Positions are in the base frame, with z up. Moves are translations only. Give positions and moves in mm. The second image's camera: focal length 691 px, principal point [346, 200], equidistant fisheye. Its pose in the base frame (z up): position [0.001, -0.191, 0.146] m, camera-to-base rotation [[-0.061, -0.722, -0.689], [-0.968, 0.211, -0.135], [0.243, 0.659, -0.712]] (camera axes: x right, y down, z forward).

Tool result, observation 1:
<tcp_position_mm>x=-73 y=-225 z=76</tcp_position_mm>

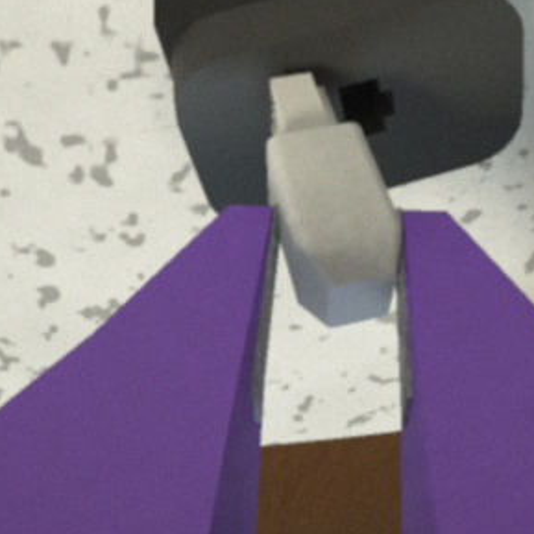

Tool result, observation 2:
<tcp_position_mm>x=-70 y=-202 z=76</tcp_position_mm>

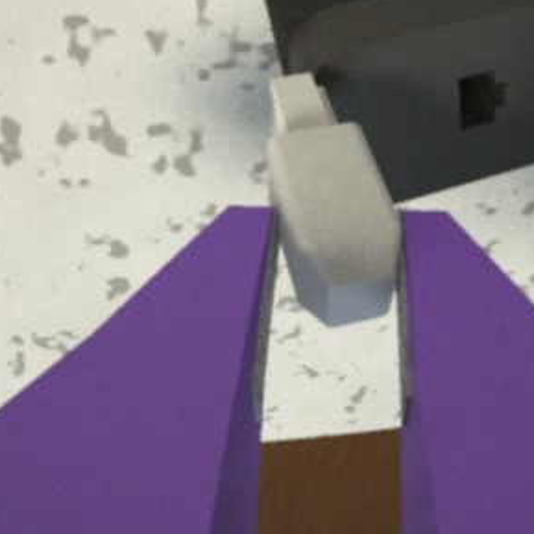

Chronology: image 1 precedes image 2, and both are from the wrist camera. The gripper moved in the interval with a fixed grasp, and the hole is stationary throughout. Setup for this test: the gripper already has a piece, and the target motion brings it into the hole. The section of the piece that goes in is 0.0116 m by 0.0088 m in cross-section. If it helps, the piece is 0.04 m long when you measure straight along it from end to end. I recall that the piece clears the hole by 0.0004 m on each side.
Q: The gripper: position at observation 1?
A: x=-73 y=-225 z=76
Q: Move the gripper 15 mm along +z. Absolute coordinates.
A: x=-70 y=-202 z=91
